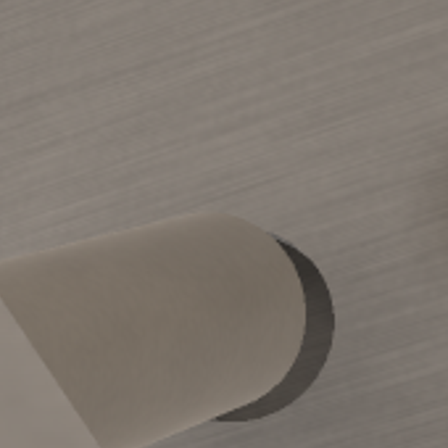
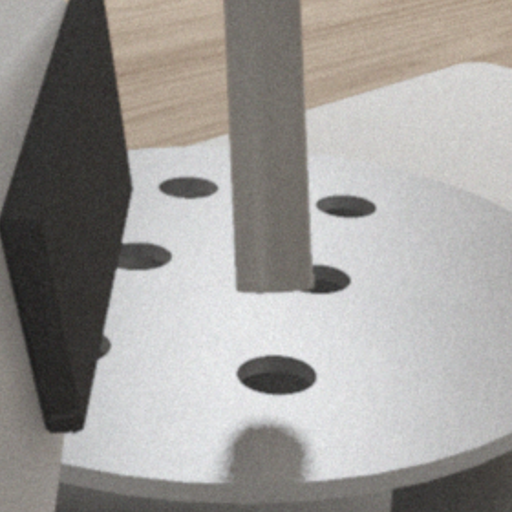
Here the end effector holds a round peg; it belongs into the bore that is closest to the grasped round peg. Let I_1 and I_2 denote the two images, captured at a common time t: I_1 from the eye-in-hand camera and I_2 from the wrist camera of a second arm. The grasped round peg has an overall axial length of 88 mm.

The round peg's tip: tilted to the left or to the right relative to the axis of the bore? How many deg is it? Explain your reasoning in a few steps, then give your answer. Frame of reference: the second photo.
Tip at [274, 288]
50 mm back along its center line: [263, 39]
If it were straight, that would be at [287, 48]
The difference has a component of 24.8 px to the left
At about 5.15 px/mm, that's 24.8 / 5.15 = 4.8 mm
Its back end leans asin(4.8 / 50) = 6° that way, so its tip points to the right
=> right, 6 degrees
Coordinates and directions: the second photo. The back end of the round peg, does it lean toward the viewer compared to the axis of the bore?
no
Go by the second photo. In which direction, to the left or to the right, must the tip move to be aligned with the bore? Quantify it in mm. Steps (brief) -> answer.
Tip at [274, 288], bore at [276, 374]
Gap along the axis ≈ 19.4 mm
Pushed straight in, it lands at [270, 374]
Its miss has a component of 6.6 px to the left
Scale that way ≈ 4.89 px/mm
Offset = 6.6 / 4.89 = 1.3 mm
=> right, 1.3 mm
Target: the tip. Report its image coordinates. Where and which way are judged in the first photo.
[209, 311]
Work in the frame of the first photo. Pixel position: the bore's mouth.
[233, 324]
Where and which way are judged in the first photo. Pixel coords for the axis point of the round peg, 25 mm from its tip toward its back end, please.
[72, 356]
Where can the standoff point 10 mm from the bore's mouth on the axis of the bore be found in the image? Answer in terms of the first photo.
[217, 311]
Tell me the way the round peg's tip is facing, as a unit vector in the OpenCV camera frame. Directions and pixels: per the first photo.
[0.56, -0.19, 0.81]
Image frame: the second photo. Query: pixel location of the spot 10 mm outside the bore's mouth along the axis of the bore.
[279, 330]
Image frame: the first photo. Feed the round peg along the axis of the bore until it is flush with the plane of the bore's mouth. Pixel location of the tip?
[242, 337]
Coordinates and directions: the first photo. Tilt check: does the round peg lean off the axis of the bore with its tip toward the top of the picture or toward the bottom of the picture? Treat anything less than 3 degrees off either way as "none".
up
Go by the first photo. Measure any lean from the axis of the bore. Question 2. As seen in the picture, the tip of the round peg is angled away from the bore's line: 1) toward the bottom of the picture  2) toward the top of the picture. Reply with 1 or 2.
2
